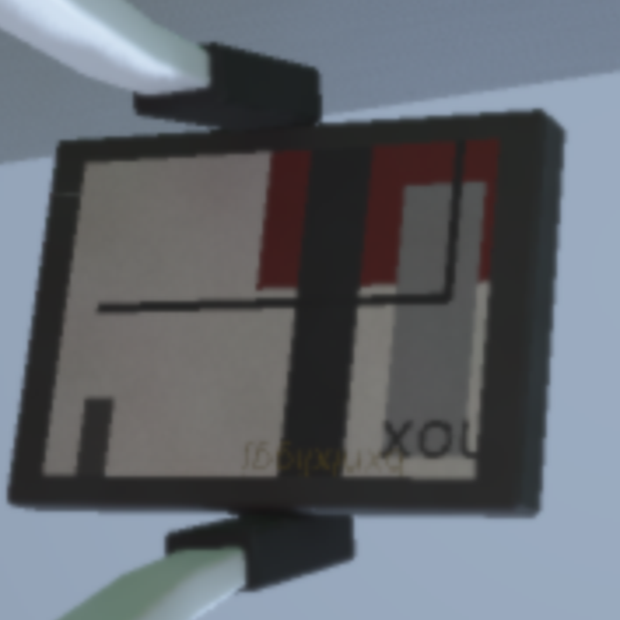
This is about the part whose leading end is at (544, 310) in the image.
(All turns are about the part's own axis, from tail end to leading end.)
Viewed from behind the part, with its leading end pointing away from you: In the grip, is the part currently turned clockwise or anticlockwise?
anticlockwise
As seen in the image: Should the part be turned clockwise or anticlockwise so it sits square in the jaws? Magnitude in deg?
anticlockwise, 14 degrees
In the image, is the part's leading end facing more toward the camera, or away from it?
toward
